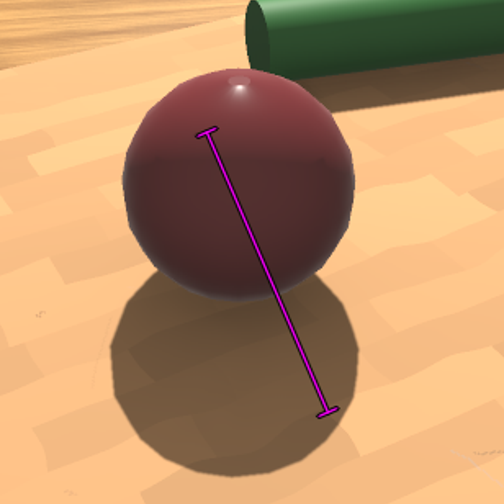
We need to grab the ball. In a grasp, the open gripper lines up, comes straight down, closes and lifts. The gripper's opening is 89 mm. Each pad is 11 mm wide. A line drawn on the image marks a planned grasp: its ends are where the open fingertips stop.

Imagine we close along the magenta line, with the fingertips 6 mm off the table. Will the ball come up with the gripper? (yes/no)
yes
